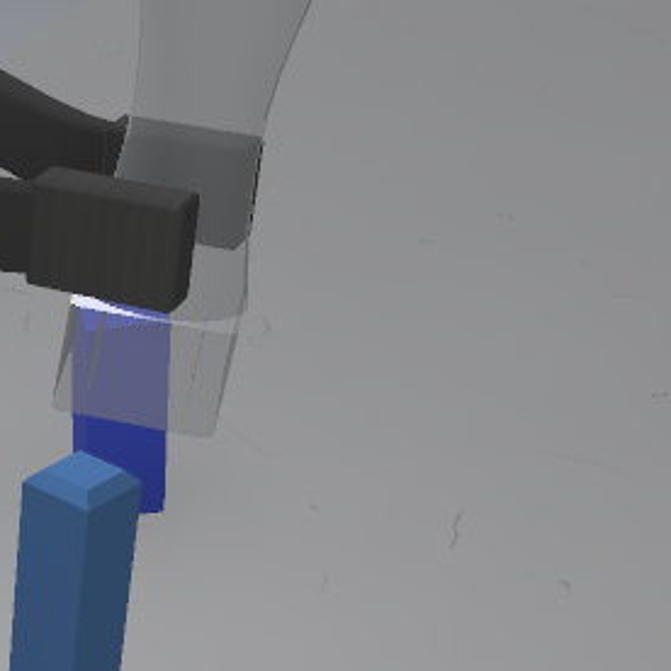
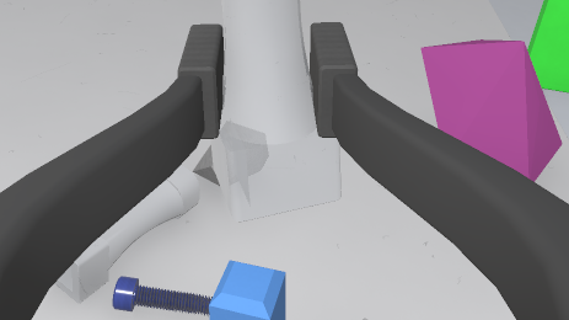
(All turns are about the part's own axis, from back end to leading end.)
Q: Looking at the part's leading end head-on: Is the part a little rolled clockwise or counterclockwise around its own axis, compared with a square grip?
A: Clockwise

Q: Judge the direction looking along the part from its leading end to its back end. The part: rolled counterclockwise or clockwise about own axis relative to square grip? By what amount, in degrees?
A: 16 degrees clockwise

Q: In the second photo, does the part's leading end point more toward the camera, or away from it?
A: Away

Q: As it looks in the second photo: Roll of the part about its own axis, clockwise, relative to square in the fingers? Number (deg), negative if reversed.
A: -16

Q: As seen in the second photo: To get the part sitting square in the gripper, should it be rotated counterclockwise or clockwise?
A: Clockwise
